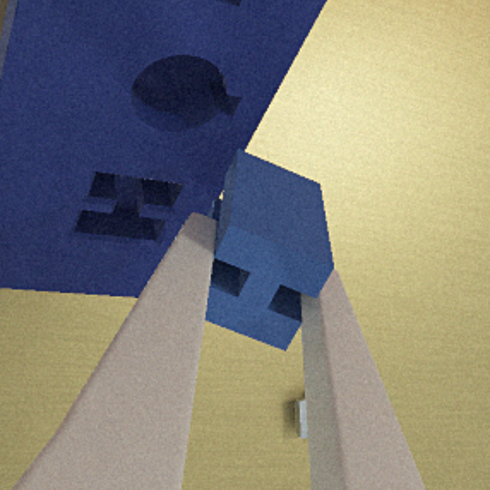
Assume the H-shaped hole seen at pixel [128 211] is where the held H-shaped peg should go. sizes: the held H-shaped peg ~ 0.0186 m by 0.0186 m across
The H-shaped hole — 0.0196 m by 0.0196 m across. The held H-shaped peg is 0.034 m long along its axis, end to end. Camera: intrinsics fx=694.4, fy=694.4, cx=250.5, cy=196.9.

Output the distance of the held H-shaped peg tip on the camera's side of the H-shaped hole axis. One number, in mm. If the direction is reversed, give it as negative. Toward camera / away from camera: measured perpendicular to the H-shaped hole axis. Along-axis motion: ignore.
+5.7

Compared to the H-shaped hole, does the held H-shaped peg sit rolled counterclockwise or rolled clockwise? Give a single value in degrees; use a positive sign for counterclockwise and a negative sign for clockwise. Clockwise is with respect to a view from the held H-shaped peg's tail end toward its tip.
-2

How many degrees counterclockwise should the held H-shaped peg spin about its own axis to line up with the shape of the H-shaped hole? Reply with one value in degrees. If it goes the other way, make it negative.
+2

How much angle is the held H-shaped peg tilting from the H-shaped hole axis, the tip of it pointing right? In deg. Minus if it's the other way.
+11

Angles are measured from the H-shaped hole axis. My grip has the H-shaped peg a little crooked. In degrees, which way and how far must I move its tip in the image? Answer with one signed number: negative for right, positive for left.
11°

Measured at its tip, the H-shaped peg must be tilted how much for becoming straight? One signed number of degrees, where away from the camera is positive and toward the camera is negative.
-24°

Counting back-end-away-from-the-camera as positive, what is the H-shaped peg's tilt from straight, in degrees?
-24 degrees
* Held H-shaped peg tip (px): (261, 203)
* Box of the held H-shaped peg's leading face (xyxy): [207, 149, 316, 253]
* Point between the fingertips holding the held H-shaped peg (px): (259, 252)
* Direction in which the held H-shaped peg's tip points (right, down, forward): [0.02, -0.42, 0.91]
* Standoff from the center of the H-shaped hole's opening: 10.5 mm
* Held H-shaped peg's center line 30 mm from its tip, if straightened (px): (297, 323)
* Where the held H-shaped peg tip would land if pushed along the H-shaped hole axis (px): (250, 168)
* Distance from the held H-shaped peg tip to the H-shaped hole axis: 28.9 mm
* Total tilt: 26°
